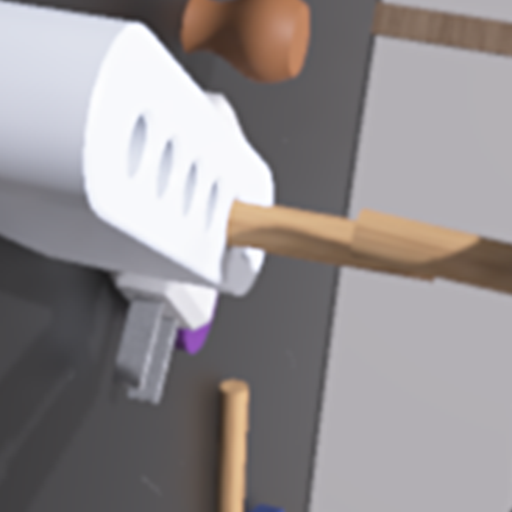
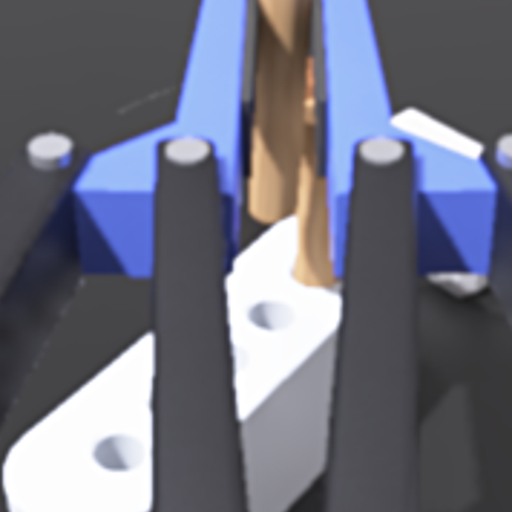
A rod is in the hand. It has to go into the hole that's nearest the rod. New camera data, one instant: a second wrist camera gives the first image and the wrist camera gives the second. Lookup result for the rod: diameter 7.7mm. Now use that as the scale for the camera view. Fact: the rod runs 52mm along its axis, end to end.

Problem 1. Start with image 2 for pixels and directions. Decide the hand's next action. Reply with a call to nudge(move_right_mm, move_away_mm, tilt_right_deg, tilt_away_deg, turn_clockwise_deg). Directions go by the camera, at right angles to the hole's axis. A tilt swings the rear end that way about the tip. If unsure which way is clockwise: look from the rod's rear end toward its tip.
nudge(0.0, -0.1, -2, 4, 0)
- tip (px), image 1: [358, 233]
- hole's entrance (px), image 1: [214, 207]
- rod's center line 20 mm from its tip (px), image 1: [487, 263]
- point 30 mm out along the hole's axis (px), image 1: [405, 241]
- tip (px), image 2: [274, 206]
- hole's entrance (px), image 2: [272, 312]
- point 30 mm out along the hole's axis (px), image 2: [274, 170]
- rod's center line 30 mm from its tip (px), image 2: [283, 54]
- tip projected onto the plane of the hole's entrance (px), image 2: [272, 311]
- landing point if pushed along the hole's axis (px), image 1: [214, 207]
